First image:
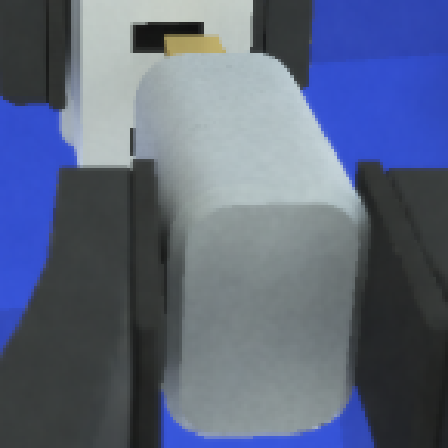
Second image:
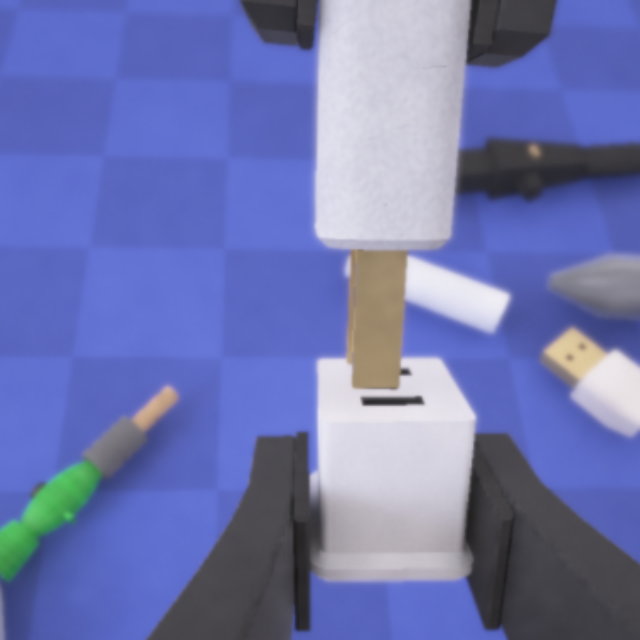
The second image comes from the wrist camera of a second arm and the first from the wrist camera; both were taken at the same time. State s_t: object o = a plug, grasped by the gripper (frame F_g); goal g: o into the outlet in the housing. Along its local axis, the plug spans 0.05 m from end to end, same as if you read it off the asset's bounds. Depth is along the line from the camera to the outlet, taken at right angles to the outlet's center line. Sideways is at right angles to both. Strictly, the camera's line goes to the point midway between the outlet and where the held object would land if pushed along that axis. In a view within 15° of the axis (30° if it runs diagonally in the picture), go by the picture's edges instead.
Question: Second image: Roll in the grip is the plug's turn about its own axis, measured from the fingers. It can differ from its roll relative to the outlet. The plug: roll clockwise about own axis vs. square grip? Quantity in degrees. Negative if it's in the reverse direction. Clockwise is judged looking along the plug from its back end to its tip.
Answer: 0
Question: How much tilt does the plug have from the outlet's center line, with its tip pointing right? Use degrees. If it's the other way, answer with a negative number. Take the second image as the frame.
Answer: -1
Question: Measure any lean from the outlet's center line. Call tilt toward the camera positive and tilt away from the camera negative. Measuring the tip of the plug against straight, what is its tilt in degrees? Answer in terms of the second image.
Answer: +3°
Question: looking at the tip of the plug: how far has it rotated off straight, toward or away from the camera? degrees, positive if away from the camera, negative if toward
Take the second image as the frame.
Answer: -3°
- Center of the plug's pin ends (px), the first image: (188, 93)
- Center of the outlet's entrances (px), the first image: (166, 89)
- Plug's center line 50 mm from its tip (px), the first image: (267, 323)
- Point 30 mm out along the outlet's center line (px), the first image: (208, 193)
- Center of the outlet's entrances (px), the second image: (387, 385)
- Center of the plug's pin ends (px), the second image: (370, 375)
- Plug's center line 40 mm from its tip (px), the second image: (386, 54)
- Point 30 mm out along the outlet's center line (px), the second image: (396, 157)
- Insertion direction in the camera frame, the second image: [0.01, 0.91, 0.41]
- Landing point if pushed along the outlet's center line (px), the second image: (370, 385)
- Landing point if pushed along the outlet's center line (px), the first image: (186, 89)
